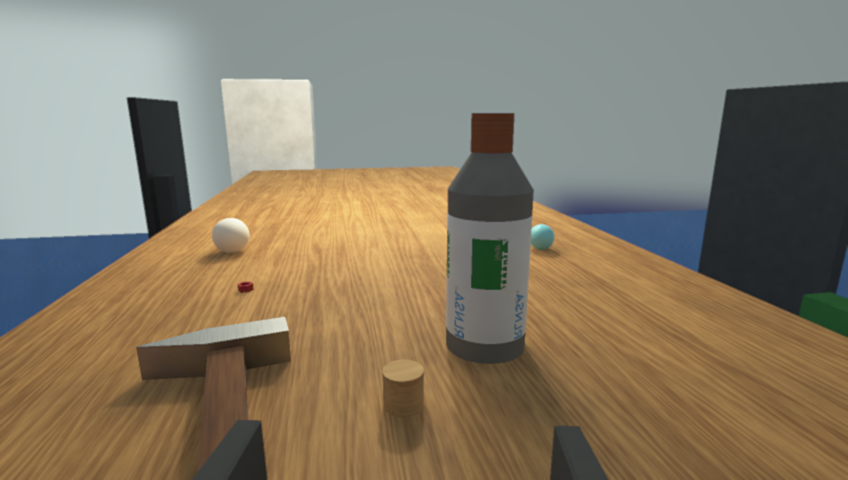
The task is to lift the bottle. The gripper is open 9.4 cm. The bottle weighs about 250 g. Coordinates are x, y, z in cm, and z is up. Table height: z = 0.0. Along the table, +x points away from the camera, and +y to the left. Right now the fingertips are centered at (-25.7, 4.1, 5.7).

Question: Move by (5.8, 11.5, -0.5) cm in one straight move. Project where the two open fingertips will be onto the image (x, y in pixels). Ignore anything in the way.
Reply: (53, 372) and (258, 375)

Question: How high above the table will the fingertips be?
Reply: 5.2 cm

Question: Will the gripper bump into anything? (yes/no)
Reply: no
